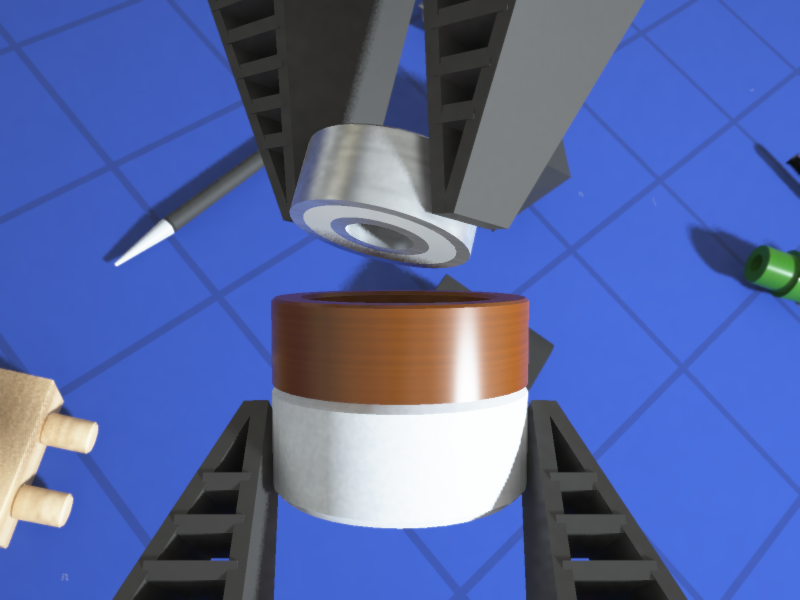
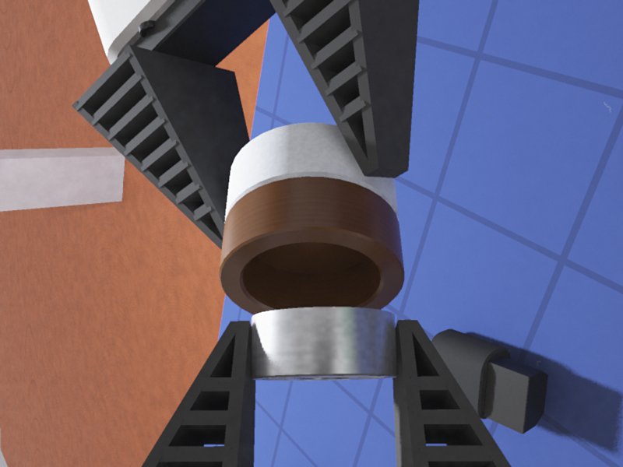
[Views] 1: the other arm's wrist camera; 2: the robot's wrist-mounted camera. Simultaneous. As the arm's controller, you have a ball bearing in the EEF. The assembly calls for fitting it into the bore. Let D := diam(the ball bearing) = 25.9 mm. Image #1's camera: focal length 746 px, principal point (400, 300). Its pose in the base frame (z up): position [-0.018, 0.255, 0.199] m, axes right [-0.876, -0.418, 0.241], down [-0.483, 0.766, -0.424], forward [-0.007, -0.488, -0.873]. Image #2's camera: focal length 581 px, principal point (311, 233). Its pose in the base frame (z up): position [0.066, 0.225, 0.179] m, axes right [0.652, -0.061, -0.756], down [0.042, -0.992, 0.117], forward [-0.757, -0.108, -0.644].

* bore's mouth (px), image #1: (399, 296)
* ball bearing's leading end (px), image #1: (379, 237)
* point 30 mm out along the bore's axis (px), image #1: (400, 79)
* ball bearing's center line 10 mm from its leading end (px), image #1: (396, 171)
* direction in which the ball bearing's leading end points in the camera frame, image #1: [-0.23, 0.95, -0.21]
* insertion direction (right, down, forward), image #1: [0.00, 1.00, 0.07]
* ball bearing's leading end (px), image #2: (323, 317)
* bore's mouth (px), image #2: (311, 284)
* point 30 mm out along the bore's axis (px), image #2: (311, 441)
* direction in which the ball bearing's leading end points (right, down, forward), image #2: [-0.01, -0.96, 0.27]
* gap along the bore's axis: 8.3 mm
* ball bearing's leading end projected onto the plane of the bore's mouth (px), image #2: (322, 278)
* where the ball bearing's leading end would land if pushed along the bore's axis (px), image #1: (379, 296)
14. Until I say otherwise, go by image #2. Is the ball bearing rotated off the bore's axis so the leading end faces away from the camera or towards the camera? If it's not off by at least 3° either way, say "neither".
towards
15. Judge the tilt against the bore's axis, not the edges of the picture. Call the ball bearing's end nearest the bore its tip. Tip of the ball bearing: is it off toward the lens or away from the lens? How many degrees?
Toward the lens, 21°
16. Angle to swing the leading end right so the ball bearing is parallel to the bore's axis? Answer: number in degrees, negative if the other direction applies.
+1
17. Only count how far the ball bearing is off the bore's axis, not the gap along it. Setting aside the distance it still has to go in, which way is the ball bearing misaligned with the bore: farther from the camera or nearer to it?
Nearer
